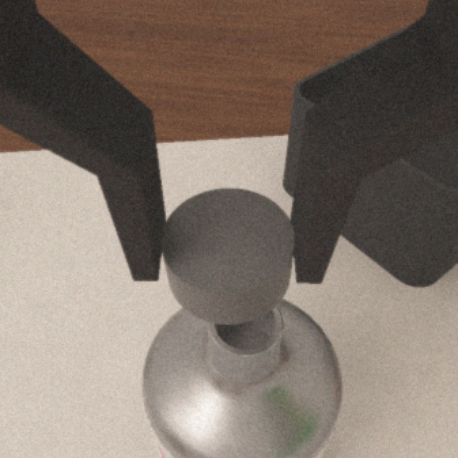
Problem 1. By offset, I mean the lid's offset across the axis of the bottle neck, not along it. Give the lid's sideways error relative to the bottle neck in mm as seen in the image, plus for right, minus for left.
-4.6 mm
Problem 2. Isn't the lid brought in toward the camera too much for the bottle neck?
Yes
